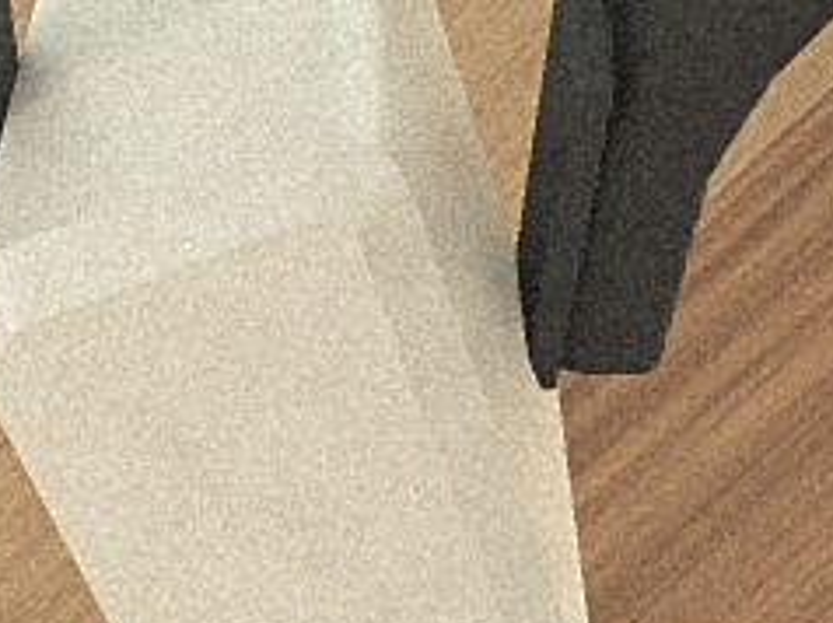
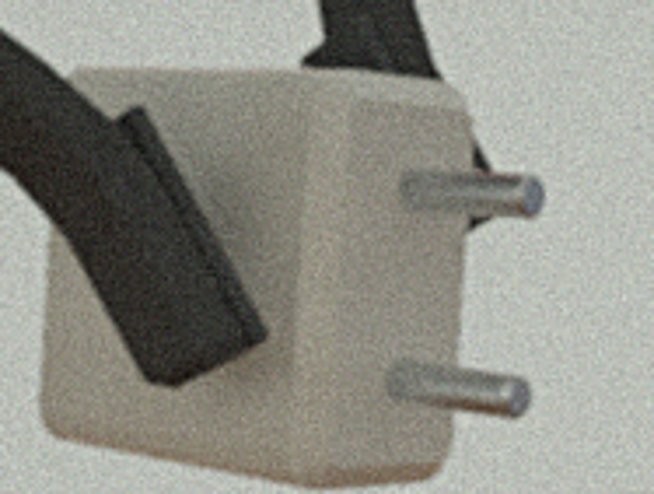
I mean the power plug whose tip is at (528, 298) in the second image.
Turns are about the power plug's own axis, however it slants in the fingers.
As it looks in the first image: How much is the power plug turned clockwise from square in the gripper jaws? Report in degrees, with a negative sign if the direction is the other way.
-22
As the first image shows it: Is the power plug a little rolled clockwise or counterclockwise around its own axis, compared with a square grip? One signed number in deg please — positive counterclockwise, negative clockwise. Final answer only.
+22
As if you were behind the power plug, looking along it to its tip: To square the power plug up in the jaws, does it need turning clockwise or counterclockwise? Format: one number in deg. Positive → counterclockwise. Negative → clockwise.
-22
